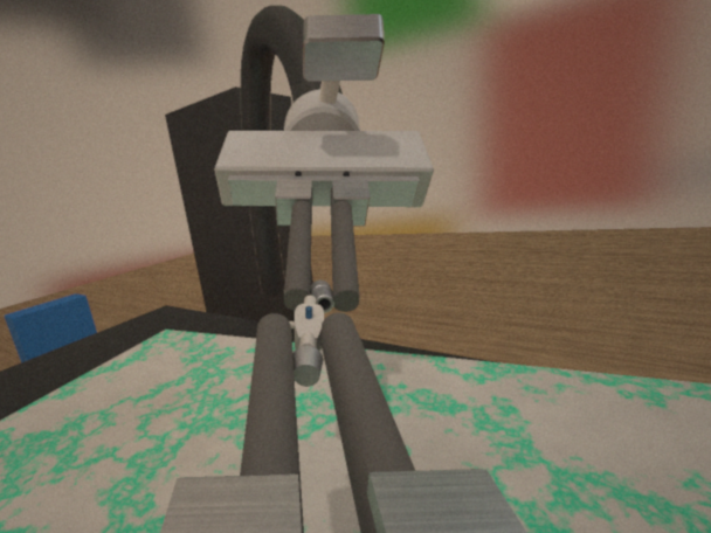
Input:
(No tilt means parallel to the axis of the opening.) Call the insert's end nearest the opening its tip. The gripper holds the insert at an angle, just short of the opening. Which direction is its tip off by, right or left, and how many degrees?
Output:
Right, 6 degrees
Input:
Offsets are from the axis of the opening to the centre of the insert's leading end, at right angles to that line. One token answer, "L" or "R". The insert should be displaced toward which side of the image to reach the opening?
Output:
R
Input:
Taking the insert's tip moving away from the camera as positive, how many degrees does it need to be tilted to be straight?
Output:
5°
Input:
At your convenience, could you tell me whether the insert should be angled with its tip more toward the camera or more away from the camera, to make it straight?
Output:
Away
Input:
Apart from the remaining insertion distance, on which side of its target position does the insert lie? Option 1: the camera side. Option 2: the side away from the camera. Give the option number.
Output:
1
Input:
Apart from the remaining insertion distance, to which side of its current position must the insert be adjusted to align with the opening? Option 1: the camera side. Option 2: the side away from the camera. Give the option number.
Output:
2
